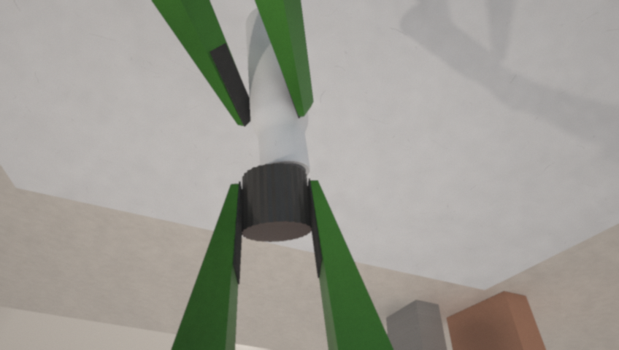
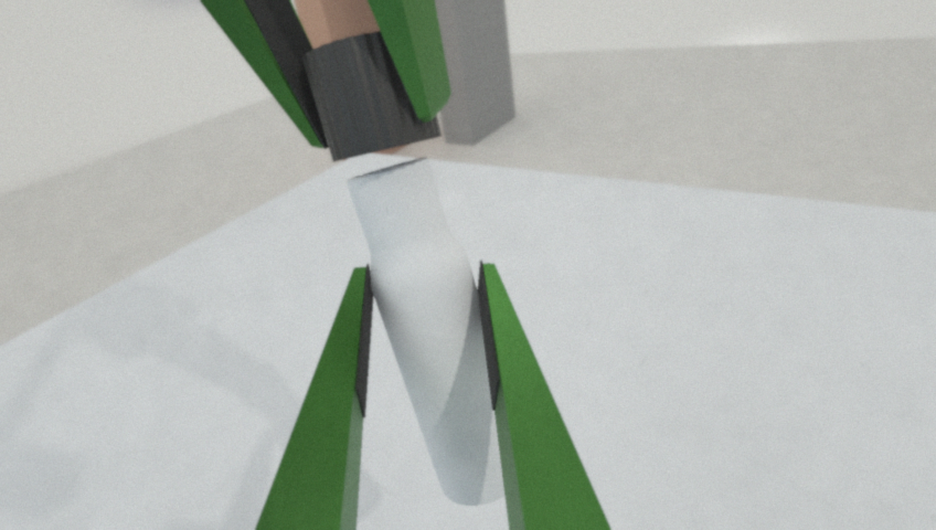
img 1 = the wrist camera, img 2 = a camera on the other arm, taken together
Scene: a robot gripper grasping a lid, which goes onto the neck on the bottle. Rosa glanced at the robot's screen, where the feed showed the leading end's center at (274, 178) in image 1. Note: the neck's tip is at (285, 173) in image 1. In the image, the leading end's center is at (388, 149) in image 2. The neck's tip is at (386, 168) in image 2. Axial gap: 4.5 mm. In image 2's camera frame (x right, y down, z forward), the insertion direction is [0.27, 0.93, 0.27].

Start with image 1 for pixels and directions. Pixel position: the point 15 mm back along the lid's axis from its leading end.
(276, 211)
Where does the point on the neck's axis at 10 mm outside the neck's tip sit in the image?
(287, 193)
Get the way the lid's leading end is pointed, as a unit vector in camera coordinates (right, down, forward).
[-0.09, -0.89, 0.44]
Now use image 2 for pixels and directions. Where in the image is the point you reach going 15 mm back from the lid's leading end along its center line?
(371, 86)
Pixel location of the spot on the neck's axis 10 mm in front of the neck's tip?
(374, 129)
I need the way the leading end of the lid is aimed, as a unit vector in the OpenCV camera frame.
[0.22, 0.94, 0.27]
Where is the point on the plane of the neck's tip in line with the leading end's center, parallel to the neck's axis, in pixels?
(393, 166)
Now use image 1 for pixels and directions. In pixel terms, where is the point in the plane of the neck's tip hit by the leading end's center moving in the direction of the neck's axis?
(274, 169)
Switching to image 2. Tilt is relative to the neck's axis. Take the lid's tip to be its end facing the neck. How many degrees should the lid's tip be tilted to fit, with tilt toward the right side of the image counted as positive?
3°
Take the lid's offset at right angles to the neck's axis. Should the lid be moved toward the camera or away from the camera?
away from the camera
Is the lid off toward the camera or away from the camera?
toward the camera
